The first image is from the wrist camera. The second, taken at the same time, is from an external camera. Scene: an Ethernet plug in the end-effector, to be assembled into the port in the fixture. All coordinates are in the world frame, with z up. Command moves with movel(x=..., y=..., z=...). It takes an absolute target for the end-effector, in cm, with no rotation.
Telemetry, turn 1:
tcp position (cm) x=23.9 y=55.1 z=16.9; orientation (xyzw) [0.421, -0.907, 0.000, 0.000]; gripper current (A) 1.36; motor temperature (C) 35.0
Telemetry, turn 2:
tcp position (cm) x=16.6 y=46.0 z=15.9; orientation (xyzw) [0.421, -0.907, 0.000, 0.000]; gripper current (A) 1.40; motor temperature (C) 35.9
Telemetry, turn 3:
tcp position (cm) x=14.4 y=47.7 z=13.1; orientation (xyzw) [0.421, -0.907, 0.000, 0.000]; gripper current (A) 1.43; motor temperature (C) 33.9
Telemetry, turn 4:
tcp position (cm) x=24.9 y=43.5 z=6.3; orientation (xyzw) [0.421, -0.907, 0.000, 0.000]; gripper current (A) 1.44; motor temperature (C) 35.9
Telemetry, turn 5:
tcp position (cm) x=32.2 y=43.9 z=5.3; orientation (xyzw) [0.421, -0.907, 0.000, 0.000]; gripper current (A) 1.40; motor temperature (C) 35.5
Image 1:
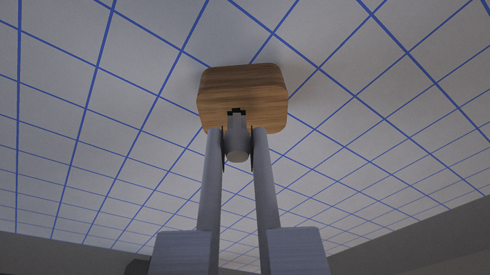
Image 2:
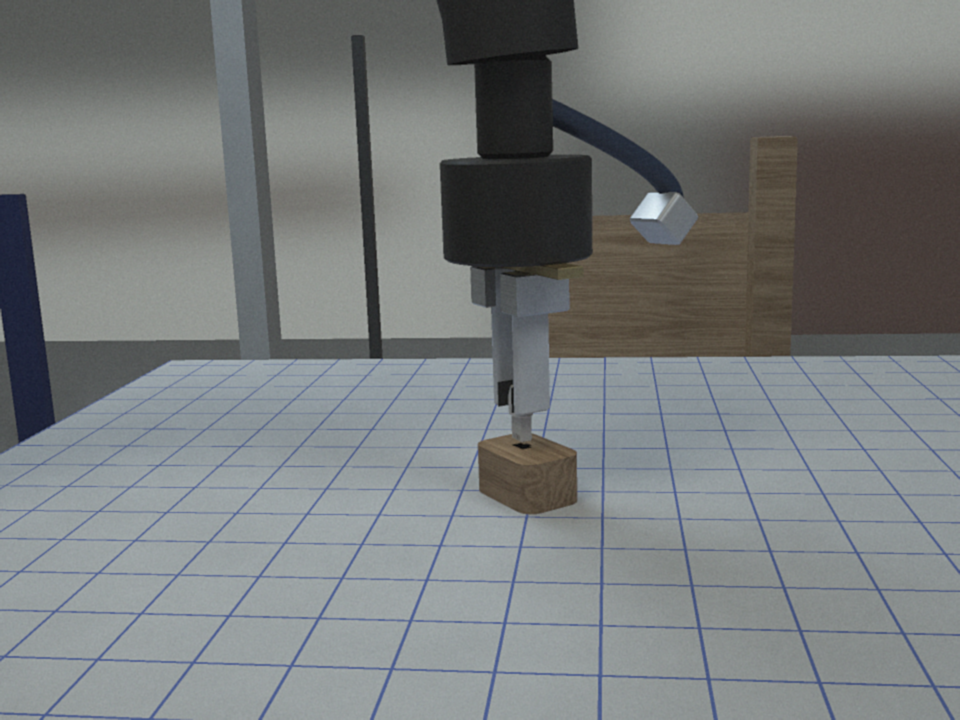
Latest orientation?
[0.421, -0.907, 0.000, 0.000]
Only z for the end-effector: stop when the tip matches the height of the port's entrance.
movel(x=32.2, y=43.9, z=4.9)
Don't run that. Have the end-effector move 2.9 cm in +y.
movel(x=32.2, y=46.8, z=5.3)
